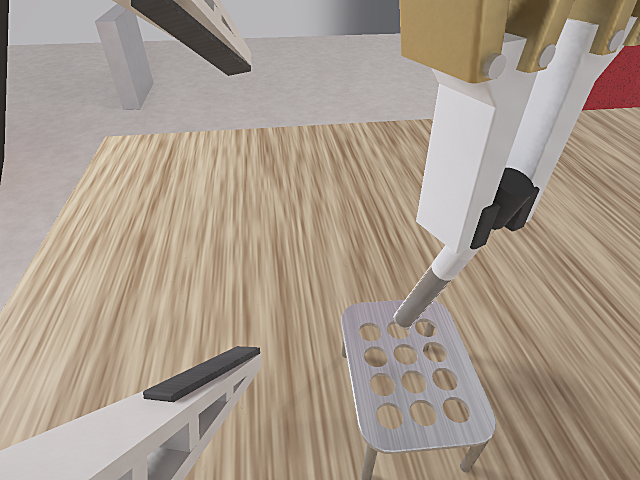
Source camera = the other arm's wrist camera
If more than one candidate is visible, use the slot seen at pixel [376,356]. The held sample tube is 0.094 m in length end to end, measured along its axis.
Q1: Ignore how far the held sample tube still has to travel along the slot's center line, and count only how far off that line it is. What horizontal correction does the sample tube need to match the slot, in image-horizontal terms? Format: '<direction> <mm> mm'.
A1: left 9 mm
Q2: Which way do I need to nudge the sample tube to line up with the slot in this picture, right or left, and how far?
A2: Left, 9 mm
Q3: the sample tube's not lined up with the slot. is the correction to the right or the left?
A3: to the left
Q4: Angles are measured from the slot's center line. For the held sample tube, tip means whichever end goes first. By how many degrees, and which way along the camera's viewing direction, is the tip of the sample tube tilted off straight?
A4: 10.6° away from the camera
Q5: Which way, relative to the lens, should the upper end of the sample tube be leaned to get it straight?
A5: Away from the lens
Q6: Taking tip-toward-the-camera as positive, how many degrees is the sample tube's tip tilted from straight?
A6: -10.6 degrees
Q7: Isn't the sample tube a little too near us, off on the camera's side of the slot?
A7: No
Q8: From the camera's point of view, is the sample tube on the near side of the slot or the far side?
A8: The far side.
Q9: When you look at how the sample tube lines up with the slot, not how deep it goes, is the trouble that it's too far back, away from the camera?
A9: Yes
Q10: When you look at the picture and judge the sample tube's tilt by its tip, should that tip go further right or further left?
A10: The tip should go further right.
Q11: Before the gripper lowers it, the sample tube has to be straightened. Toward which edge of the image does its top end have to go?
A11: Left
